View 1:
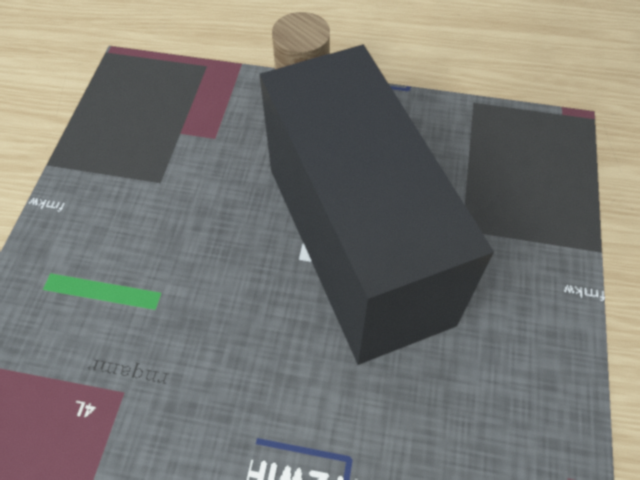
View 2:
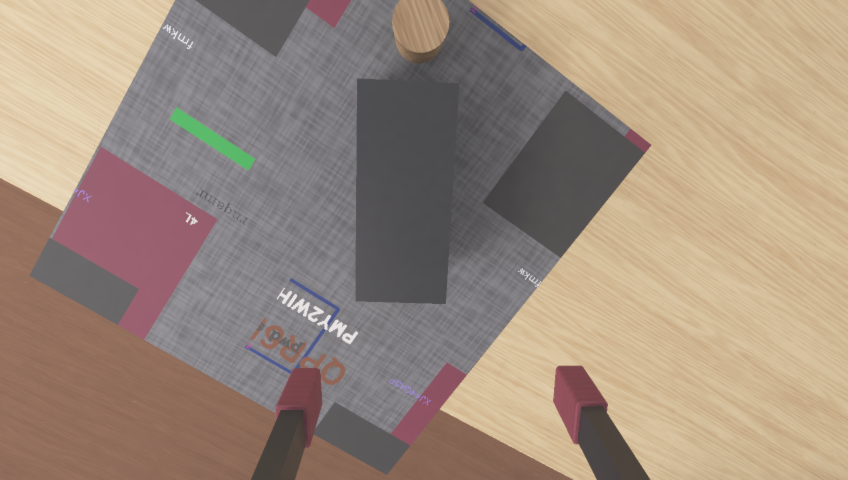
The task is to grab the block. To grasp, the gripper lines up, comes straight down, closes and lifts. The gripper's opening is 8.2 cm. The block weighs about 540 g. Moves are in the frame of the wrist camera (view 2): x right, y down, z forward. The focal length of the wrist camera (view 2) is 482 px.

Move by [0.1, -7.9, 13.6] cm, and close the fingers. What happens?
A finger hits the block on the way in.

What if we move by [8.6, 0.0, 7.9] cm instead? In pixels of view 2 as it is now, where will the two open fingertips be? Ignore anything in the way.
[521, 340] and [678, 338]

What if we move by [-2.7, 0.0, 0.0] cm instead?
[243, 387] and [476, 384]

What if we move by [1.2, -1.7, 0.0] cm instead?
[357, 339] and [588, 337]

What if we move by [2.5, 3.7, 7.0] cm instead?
[402, 418] and [566, 415]
